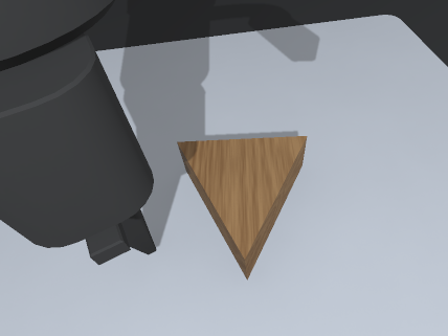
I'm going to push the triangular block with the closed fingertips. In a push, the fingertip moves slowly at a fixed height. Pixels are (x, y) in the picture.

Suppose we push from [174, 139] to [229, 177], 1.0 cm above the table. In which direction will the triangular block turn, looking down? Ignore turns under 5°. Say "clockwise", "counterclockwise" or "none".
counterclockwise
